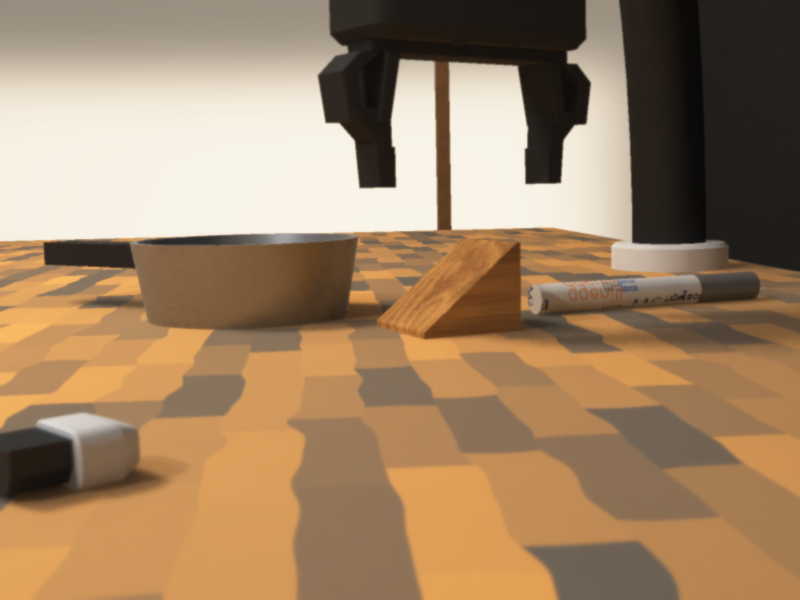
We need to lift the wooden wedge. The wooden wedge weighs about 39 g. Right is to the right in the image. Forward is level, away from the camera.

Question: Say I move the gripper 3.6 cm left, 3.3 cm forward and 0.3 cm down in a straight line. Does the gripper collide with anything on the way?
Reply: No
